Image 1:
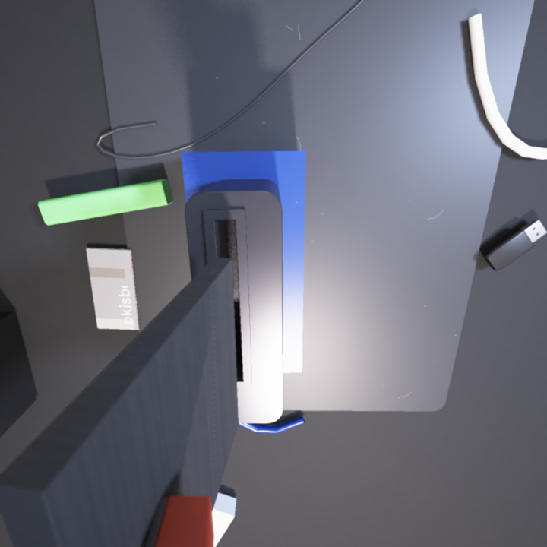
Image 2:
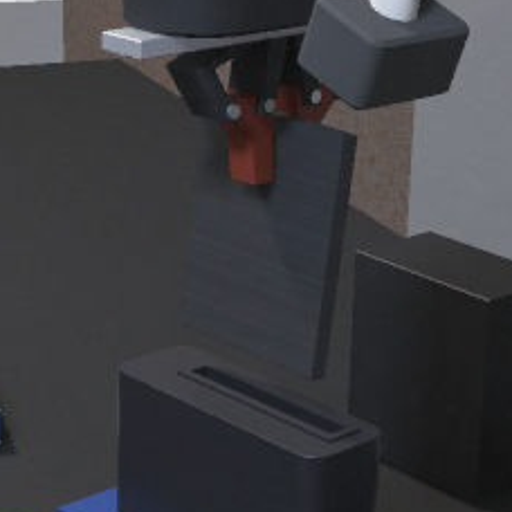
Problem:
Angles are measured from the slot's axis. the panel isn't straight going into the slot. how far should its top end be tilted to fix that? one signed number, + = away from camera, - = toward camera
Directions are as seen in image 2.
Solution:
-5.2°

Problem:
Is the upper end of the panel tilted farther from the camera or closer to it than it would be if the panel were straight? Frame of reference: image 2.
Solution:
farther

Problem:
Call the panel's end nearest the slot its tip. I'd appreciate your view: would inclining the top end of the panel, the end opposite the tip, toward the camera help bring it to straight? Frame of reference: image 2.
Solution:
Yes

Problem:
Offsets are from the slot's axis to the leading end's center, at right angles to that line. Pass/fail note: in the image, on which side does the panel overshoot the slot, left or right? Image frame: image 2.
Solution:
Left

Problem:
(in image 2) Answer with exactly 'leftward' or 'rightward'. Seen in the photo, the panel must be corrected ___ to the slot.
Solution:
rightward

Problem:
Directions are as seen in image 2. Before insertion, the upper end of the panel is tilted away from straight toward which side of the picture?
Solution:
Right

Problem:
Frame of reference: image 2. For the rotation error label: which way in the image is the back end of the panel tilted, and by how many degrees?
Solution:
Right, 5.2°

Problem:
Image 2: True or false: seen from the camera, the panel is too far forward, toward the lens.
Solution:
False
